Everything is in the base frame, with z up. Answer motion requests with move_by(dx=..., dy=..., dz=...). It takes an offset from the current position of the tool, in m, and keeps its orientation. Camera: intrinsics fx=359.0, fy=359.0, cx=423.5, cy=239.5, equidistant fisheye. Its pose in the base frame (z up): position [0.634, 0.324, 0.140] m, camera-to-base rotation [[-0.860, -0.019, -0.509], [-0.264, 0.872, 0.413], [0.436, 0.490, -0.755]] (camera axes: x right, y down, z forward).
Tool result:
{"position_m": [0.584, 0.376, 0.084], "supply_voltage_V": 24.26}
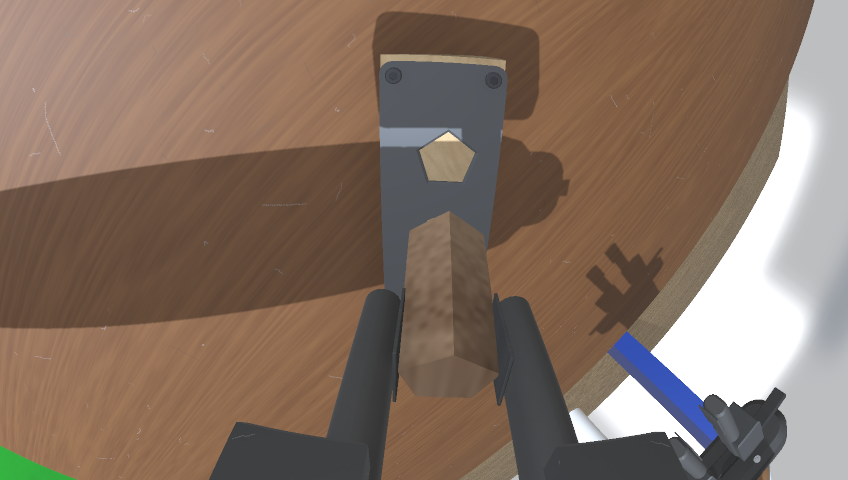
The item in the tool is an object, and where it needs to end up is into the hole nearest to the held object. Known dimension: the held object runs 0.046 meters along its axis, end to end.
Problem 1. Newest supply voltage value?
24.26 V
